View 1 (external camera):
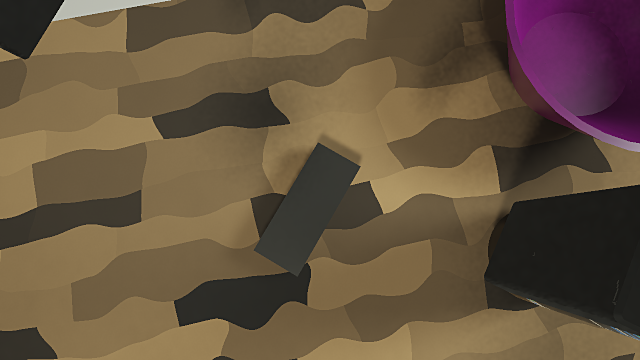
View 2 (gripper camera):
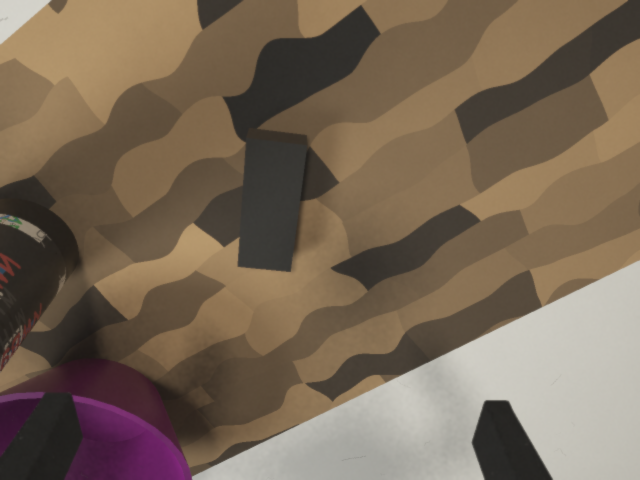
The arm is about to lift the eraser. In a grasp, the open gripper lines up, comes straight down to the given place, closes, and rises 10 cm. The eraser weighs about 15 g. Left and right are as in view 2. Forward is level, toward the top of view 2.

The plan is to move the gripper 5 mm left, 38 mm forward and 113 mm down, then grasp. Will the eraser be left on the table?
No.

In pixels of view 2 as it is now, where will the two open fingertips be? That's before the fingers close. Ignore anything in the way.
[151, 126] and [395, 137]

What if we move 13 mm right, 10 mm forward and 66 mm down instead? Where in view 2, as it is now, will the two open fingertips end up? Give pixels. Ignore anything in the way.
[182, 244] and [459, 253]
